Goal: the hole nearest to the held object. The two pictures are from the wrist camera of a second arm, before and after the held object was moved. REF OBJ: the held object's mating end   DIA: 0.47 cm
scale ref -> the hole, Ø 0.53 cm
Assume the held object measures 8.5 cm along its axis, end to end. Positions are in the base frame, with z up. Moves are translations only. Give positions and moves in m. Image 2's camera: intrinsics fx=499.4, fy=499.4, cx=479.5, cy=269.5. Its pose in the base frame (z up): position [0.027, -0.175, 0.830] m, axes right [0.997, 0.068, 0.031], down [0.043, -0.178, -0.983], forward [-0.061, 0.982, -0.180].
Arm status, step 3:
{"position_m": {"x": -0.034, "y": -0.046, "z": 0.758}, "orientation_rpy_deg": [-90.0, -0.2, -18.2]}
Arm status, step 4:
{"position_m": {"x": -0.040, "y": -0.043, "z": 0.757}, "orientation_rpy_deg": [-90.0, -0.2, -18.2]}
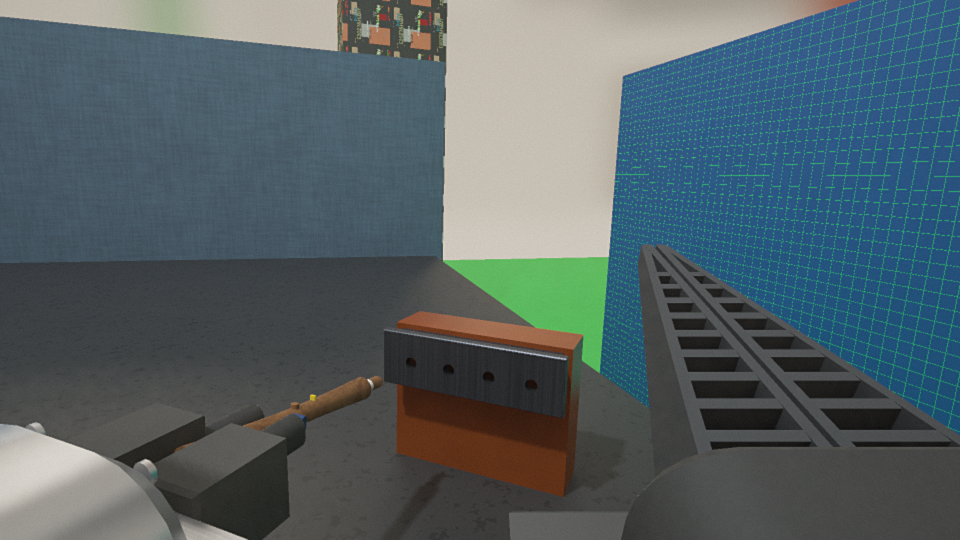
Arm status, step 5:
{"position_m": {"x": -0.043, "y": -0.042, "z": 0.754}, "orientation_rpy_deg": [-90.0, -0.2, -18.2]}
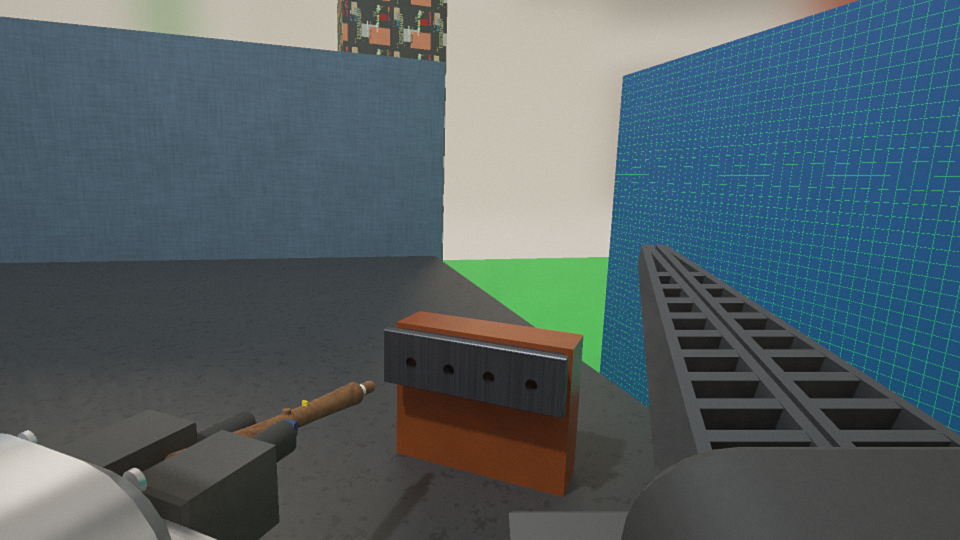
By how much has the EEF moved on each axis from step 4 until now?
{"x": -0.003, "y": 0.001, "z": -0.003}
